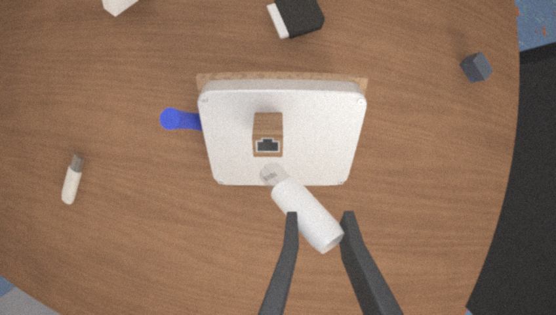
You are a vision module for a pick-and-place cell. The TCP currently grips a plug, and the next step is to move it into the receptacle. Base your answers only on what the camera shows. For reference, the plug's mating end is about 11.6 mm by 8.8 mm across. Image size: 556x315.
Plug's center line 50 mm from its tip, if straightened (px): (266, 251)
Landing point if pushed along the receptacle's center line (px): (268, 154)
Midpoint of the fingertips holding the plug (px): (318, 221)
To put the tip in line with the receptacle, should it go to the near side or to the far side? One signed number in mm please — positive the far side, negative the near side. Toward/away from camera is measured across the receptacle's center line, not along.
-6
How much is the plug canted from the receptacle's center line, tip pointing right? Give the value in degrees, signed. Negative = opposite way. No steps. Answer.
-34.0
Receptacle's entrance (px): (267, 146)
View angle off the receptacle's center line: 41.6°
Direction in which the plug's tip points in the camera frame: [-0.56, -0.59, 0.58]
